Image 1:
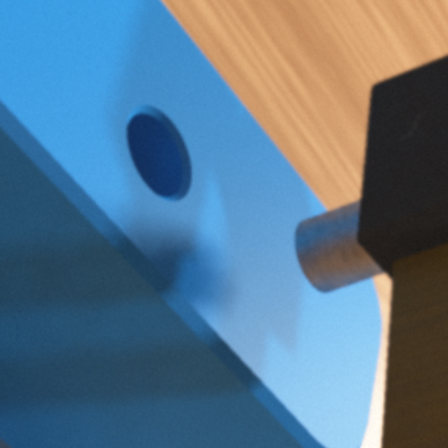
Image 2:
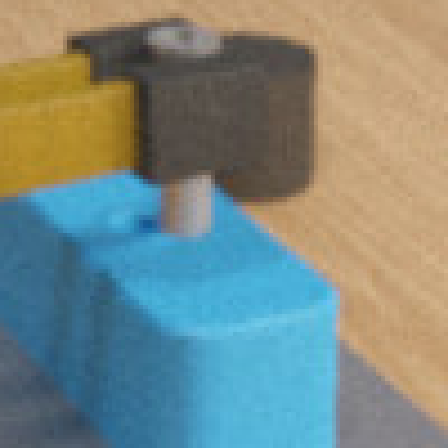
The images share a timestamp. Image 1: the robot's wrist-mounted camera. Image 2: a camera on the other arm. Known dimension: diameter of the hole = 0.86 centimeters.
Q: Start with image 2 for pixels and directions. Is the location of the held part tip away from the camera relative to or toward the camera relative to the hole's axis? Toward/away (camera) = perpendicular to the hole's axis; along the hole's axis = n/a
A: toward

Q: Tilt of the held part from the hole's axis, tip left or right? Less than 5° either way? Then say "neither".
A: neither

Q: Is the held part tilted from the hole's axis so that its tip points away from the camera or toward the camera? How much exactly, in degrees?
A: 0°

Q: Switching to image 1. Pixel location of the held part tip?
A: [316, 256]

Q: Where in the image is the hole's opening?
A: [160, 152]

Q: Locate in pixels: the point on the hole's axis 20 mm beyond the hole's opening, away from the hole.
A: [336, 82]

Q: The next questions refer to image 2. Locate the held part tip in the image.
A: [184, 226]

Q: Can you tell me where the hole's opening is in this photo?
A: [138, 222]

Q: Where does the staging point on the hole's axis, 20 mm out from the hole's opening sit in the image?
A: [137, 105]

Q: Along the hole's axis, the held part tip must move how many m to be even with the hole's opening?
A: 0.0064 m

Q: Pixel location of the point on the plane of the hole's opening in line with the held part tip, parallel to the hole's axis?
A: [184, 264]

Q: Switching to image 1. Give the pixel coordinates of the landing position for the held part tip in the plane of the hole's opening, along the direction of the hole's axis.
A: [264, 274]

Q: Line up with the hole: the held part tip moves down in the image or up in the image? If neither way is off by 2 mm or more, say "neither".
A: up

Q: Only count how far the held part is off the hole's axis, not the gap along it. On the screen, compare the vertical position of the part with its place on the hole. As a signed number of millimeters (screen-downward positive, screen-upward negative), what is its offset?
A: +15.0 mm
